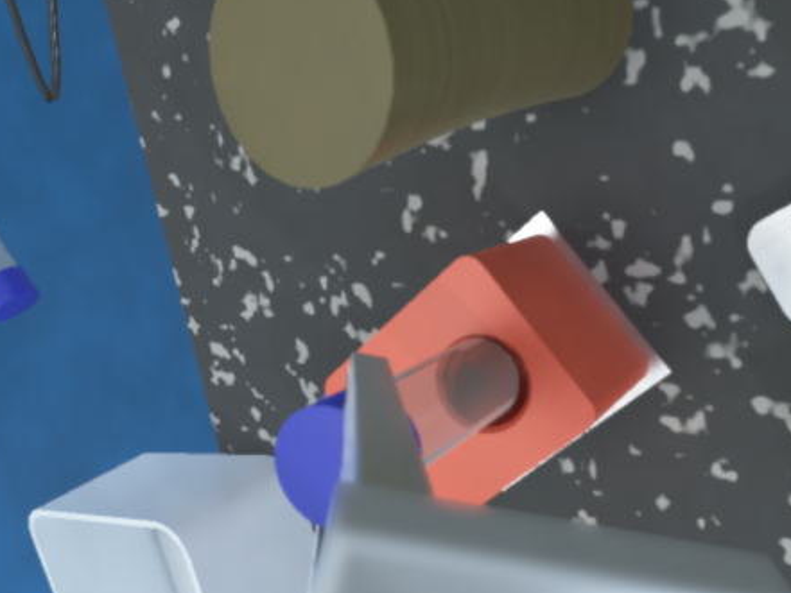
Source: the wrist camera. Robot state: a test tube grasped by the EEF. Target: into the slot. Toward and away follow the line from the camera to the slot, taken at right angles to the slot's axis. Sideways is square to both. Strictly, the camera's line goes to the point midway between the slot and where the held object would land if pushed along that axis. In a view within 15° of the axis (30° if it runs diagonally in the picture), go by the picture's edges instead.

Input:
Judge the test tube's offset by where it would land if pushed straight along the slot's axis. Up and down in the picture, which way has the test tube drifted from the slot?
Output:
Up
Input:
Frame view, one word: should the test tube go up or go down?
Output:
down
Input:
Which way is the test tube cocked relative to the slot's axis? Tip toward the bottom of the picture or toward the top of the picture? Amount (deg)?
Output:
0°
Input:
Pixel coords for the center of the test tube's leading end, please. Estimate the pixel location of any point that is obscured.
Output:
x=480, y=377
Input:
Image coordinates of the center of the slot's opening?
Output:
x=482, y=384
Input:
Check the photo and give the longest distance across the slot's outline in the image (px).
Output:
92 px
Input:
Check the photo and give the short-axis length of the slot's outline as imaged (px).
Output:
82 px
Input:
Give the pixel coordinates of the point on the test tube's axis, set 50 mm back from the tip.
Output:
x=378, y=439
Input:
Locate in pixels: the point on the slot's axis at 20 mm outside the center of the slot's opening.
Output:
x=446, y=406
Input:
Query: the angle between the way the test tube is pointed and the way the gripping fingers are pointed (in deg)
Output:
31°
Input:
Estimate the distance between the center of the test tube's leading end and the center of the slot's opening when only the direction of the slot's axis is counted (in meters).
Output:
0.0013 m
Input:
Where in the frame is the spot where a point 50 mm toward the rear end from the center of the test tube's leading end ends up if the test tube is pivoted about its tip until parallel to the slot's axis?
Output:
x=377, y=439
